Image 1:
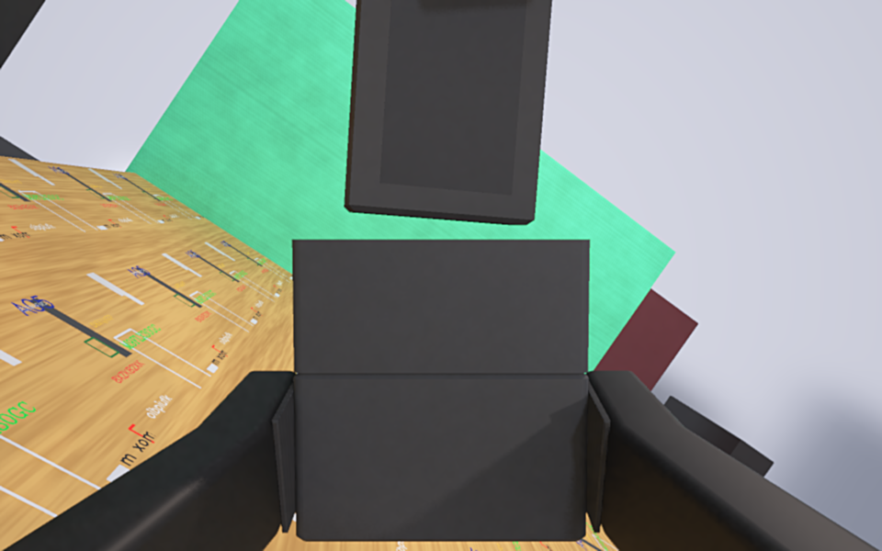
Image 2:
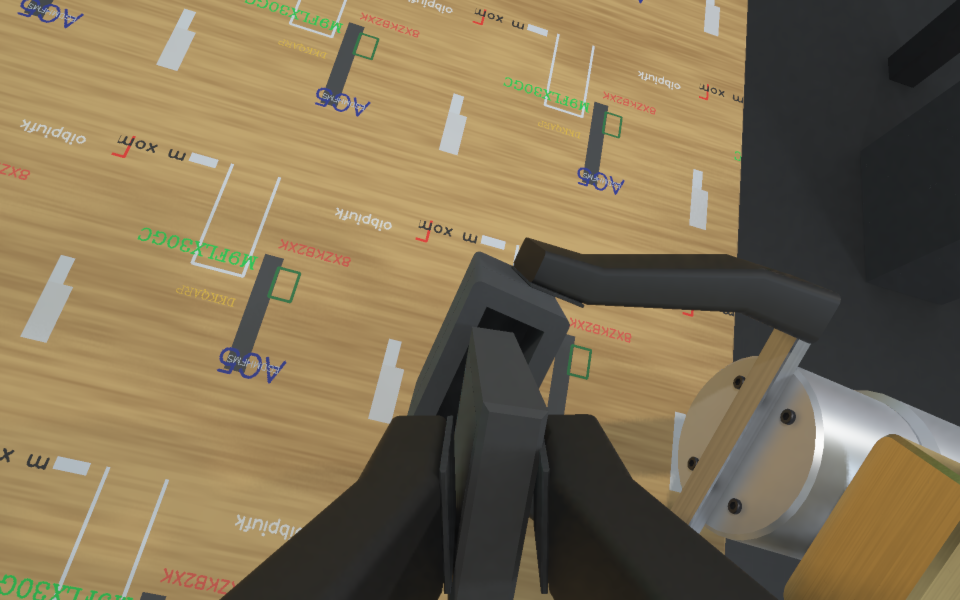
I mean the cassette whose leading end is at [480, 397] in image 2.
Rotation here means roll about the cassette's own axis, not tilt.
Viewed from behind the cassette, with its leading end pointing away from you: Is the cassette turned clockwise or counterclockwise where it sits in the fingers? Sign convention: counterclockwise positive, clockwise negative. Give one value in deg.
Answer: -10
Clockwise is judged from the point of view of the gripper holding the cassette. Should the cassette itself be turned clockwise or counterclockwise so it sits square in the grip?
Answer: counterclockwise
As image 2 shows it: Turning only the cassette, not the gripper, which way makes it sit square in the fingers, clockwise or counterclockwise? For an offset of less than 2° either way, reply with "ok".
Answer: counterclockwise
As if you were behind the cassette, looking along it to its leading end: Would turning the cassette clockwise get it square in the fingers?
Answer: no
